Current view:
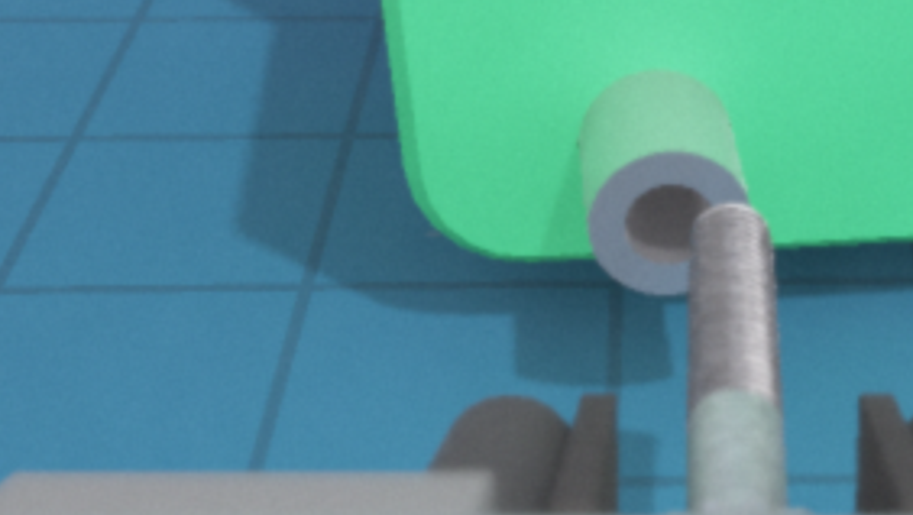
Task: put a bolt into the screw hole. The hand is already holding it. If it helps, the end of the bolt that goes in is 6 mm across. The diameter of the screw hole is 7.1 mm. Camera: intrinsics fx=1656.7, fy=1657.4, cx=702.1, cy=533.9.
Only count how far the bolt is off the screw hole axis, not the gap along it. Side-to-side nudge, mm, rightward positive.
-4.2 mm

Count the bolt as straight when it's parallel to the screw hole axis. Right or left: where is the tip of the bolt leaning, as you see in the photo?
right

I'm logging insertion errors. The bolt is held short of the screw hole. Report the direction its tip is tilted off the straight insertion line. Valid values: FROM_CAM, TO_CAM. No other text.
FROM_CAM

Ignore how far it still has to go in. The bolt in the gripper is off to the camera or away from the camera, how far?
To the camera, 4.4 mm.
